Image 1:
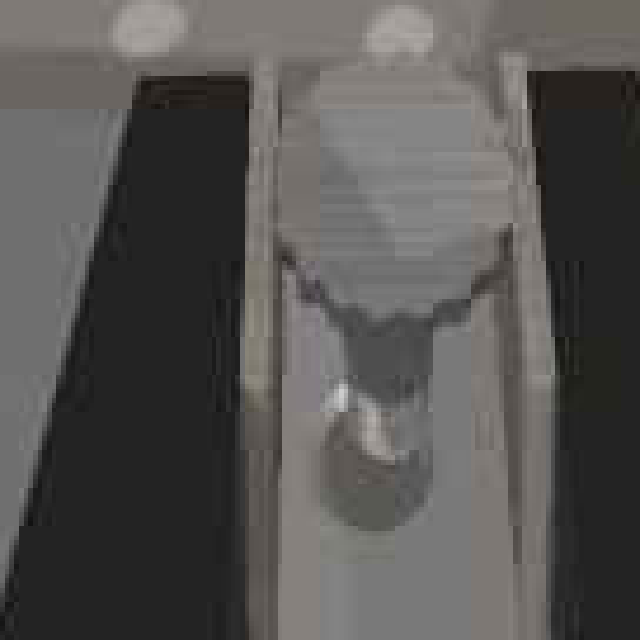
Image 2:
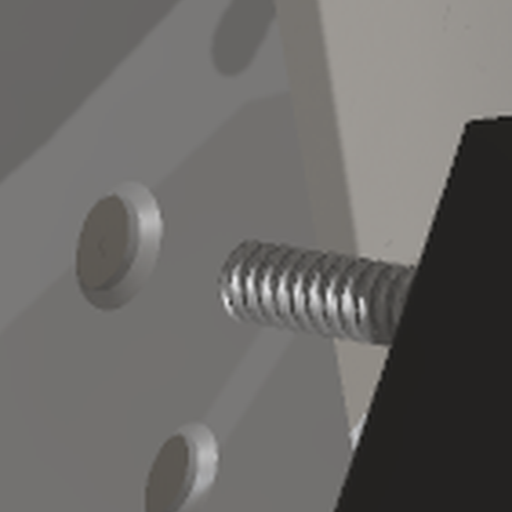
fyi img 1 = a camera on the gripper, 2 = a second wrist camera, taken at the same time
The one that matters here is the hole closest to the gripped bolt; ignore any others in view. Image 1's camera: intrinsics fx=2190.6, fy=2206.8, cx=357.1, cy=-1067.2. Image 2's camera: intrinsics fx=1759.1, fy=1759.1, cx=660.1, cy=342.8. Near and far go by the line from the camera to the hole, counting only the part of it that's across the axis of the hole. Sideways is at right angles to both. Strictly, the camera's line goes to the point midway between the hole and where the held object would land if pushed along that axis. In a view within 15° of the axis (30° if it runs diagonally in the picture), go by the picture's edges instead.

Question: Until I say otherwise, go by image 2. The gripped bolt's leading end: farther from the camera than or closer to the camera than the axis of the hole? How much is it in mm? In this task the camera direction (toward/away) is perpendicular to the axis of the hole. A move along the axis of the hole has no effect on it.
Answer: 0 mm
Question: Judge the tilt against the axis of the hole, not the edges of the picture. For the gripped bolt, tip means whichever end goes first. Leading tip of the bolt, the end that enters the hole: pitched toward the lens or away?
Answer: Away
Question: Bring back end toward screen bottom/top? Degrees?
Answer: Toward screen bottom, 5°
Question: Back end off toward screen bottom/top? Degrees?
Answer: Toward screen top, 5°
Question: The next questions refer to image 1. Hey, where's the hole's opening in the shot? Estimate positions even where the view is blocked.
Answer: x=371, y=454
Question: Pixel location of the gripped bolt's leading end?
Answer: x=387, y=413
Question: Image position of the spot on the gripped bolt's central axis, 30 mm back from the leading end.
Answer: x=391, y=228
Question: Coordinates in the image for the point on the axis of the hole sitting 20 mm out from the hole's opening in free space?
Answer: x=413, y=348
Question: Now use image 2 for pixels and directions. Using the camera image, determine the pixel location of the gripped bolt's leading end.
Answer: x=243, y=280
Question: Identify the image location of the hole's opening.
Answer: x=119, y=246
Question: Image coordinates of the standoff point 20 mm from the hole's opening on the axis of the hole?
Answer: x=405, y=322
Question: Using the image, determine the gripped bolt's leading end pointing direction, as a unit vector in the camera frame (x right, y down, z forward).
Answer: [-0.91, -0.15, 0.39]
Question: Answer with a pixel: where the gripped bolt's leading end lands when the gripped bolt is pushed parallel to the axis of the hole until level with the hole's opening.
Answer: x=116, y=246
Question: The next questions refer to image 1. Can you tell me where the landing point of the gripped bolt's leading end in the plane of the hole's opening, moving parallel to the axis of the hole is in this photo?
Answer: x=369, y=459
